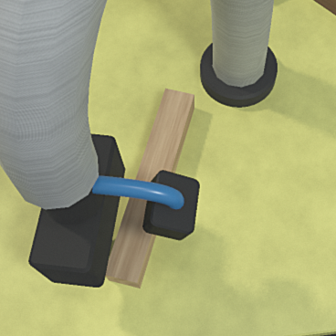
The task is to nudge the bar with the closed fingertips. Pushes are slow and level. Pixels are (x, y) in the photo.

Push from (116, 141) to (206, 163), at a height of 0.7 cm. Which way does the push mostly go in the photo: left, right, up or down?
right

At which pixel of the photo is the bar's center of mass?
(153, 183)

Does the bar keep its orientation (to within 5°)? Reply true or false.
false
